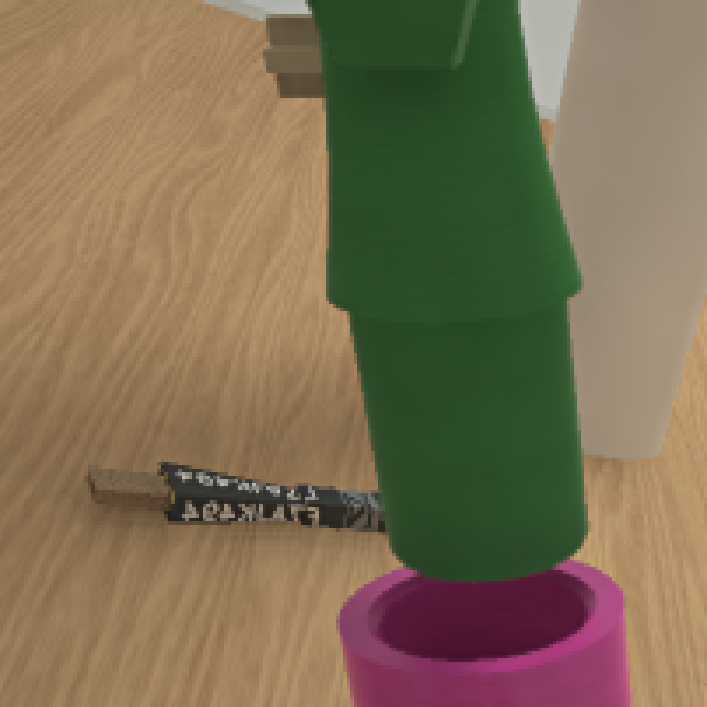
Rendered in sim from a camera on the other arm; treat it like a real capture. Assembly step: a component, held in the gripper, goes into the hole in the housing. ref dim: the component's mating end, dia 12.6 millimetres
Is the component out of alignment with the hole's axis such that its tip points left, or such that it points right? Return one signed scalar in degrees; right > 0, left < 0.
0

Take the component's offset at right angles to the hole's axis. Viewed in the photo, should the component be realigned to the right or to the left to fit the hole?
Left

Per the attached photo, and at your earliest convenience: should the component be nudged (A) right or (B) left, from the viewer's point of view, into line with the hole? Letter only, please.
B

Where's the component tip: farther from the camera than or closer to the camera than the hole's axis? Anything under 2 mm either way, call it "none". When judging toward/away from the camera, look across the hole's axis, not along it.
Farther

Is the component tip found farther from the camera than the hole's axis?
Yes
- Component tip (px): (490, 542)
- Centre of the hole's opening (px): (483, 608)
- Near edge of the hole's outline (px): (488, 654)
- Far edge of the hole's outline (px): (478, 566)
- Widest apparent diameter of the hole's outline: 210 px
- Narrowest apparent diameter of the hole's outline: 89 px
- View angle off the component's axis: 67°
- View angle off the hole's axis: 65°
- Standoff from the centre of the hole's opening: 2.9 mm
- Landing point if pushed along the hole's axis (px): (496, 584)
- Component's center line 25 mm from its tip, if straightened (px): (436, 114)
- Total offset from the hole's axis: 3.6 mm
